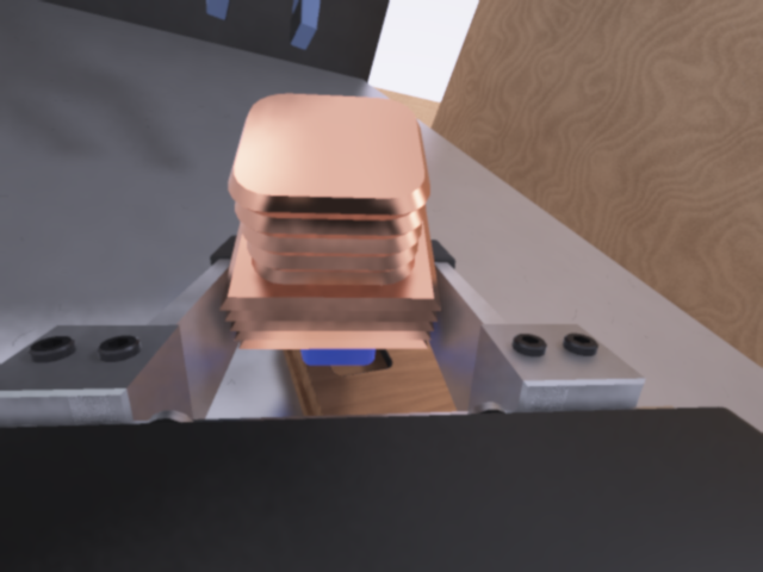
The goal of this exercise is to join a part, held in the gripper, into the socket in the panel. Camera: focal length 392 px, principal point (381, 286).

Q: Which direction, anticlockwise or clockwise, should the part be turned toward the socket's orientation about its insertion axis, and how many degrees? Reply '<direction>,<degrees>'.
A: anticlockwise,19

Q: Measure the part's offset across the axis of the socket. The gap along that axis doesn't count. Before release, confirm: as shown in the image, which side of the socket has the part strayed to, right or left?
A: Left

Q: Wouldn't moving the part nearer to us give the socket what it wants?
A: No

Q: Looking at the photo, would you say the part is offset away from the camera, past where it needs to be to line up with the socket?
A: No

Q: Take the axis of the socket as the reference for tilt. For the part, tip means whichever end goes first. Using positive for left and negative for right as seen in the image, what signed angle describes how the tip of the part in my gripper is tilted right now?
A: -9°

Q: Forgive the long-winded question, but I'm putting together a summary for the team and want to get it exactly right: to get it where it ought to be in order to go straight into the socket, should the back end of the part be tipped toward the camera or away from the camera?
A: Away

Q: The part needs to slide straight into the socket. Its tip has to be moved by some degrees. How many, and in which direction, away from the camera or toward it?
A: 20 degrees, toward the camera.

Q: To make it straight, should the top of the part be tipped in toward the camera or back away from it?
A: It should be tipped 20 degrees back away from the camera.
